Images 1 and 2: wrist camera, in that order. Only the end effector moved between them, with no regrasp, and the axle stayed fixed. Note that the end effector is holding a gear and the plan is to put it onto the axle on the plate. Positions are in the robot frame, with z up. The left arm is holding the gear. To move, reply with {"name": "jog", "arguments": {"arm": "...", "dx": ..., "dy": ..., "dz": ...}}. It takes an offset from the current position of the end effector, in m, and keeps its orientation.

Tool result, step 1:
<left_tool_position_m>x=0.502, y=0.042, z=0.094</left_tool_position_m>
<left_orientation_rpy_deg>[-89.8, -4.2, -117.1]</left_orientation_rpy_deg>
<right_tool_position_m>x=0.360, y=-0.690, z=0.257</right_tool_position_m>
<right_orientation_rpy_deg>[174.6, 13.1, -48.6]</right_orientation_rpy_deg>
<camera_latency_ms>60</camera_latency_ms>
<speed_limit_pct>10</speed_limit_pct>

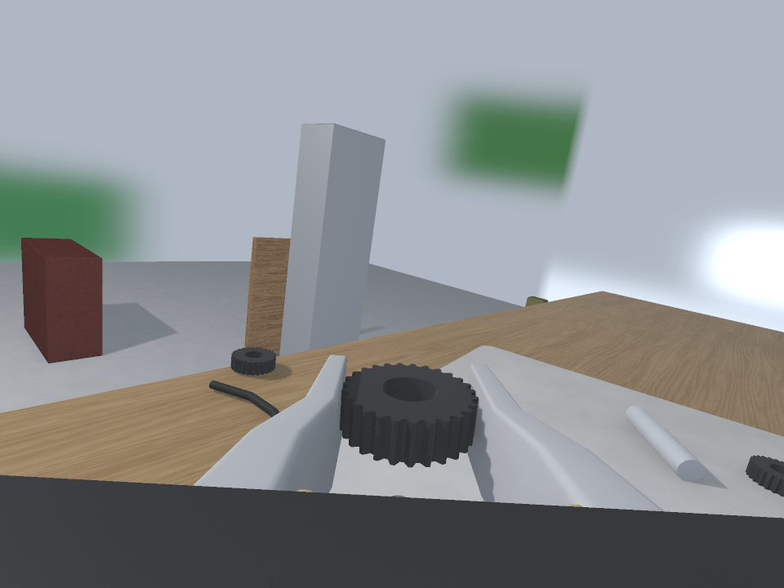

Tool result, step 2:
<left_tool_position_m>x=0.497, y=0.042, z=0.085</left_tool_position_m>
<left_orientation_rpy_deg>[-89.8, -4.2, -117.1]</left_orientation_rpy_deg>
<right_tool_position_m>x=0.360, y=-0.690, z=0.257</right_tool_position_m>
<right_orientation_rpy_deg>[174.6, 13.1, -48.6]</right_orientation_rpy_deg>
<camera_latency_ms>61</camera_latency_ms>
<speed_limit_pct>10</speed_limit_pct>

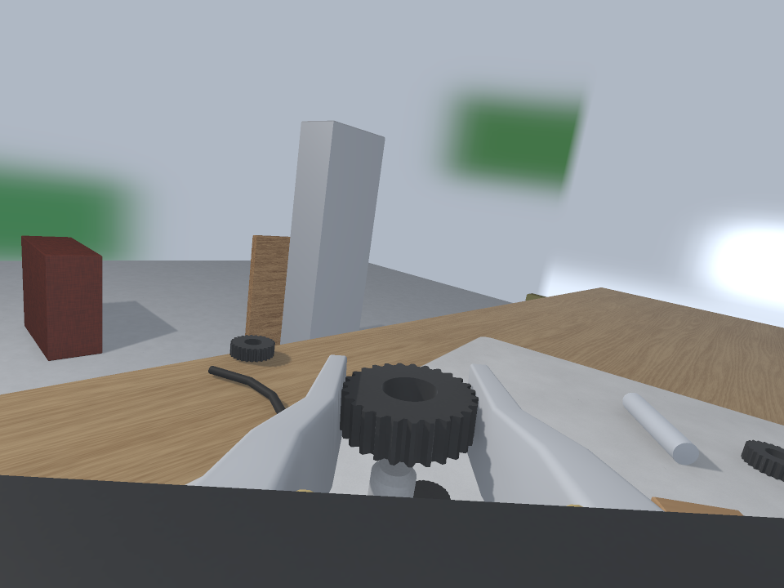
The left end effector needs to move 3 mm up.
{"name": "jog", "arguments": {"arm": "left", "dx": 0.000, "dy": 0.000, "dz": 0.003}}
